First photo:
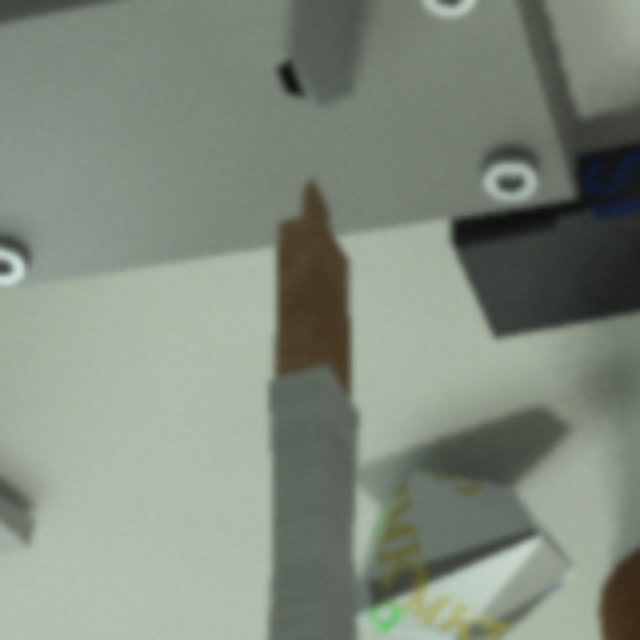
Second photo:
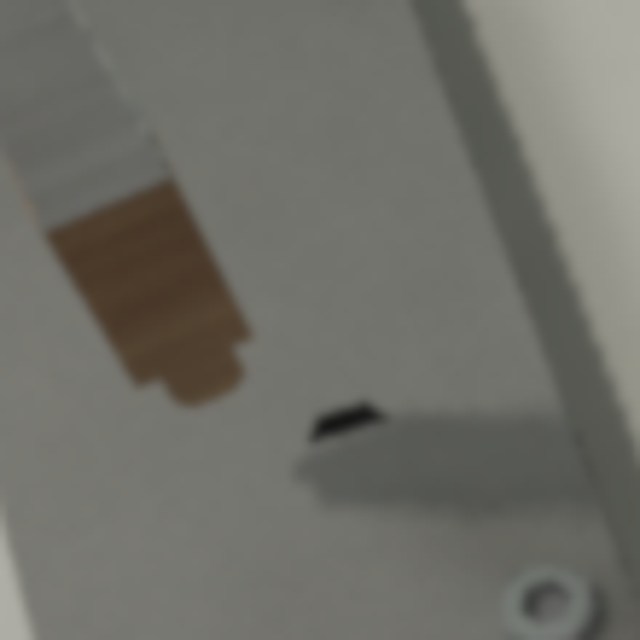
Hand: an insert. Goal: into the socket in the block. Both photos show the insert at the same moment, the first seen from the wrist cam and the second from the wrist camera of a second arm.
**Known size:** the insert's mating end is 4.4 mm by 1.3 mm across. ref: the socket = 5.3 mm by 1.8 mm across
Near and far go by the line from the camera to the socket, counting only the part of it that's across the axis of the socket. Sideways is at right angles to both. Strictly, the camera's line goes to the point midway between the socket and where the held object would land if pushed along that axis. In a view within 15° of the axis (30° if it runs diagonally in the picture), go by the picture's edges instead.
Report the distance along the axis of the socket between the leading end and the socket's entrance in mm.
8.0 mm
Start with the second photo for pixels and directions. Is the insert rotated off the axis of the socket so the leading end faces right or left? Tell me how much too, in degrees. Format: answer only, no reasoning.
right, 2°
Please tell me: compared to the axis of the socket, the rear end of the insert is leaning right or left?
left
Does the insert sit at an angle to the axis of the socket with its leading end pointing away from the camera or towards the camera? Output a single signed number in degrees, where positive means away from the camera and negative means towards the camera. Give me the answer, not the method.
4
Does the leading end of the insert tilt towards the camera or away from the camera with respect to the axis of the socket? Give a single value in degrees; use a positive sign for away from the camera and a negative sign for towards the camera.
4
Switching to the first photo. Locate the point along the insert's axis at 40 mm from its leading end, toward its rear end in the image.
(313, 577)
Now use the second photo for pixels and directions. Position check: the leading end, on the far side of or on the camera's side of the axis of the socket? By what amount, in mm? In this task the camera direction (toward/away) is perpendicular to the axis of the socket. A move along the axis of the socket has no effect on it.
camera's side, 0.6 mm
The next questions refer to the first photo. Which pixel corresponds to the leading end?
(314, 186)
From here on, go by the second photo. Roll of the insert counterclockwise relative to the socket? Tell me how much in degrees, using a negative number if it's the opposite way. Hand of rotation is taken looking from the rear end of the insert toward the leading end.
7
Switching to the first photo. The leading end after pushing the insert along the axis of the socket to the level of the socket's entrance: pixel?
(320, 128)
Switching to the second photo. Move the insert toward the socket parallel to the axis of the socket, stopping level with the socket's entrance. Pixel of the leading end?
(246, 465)
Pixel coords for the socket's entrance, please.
(345, 420)
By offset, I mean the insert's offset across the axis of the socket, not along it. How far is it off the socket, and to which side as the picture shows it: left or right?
6.6 mm to the left
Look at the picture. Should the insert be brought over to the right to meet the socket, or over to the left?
right
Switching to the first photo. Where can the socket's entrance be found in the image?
(289, 79)
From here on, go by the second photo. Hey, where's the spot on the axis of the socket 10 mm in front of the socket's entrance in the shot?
(311, 327)
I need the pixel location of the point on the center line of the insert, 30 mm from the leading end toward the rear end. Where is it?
(46, 89)
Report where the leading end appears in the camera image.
(214, 394)
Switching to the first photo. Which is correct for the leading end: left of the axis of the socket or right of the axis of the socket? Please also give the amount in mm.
right, 3.4 mm
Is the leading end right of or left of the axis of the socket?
right
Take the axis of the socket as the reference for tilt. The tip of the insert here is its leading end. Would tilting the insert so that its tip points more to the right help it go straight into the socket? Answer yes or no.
yes
